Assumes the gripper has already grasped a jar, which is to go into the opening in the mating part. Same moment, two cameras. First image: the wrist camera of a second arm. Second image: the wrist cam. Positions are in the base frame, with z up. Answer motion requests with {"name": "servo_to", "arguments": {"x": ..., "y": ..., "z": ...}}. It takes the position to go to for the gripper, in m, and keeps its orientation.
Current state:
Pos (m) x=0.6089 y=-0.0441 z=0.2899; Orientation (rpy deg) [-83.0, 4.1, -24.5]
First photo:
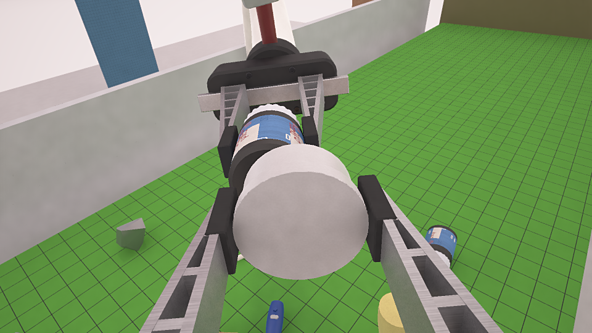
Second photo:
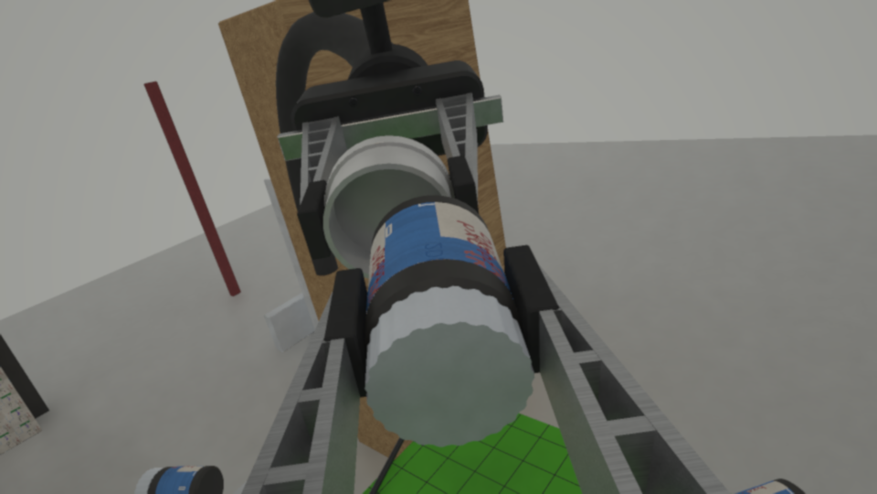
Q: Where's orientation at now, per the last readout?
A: [-83.0, 4.1, -24.5]
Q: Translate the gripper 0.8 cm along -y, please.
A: {"name": "servo_to", "arguments": {"x": 0.6089, "y": -0.0521, "z": 0.2899}}
